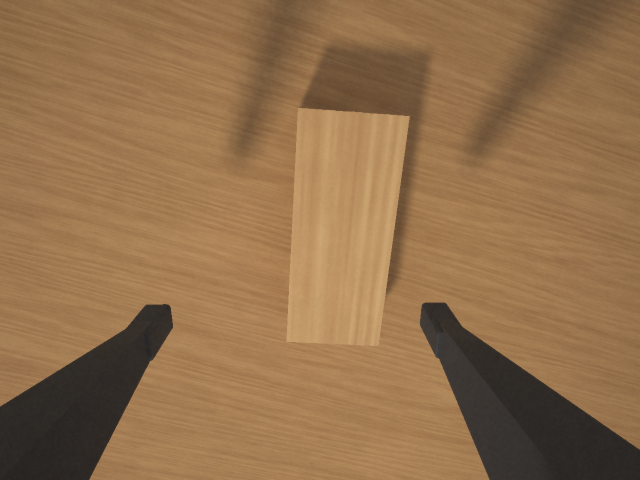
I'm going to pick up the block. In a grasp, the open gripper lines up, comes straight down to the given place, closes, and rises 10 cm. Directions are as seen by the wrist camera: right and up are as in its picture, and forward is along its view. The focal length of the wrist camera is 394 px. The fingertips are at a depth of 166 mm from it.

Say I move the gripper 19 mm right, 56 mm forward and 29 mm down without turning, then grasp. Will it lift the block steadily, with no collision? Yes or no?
No

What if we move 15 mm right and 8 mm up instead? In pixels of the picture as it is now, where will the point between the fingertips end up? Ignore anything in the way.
(332, 296)

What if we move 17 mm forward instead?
(299, 308)
